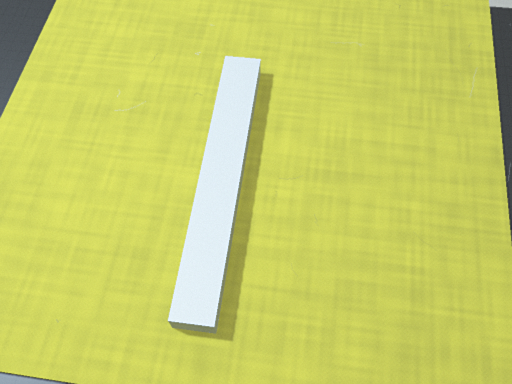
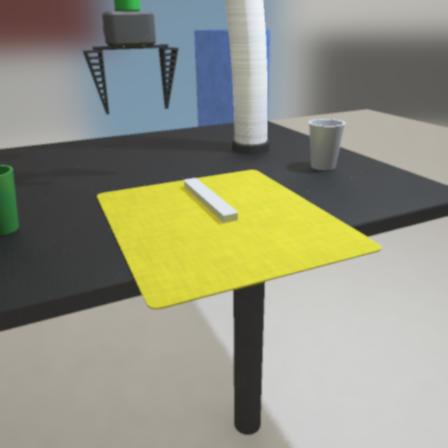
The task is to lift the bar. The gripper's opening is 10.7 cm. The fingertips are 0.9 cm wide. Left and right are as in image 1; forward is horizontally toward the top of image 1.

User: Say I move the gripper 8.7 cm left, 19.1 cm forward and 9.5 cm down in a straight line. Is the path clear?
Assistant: Yes.
